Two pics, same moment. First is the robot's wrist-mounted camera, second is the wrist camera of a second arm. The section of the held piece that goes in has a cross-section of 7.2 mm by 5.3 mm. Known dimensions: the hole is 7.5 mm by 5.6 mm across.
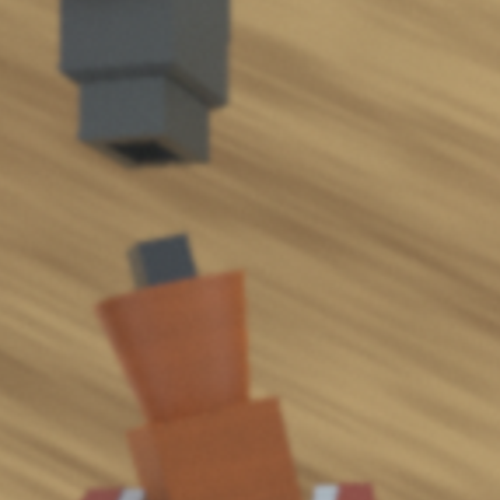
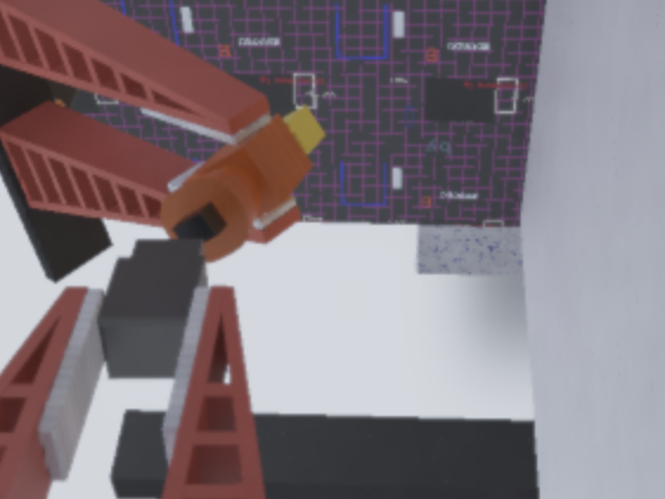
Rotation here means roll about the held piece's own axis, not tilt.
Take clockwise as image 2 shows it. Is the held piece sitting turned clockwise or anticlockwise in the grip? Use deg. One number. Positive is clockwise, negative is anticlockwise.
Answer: -25
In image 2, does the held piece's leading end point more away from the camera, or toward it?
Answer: toward
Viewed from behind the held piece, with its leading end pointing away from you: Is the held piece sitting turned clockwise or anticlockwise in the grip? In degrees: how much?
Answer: clockwise, 25°
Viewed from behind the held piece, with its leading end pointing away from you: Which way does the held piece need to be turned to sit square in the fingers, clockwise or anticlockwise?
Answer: anticlockwise
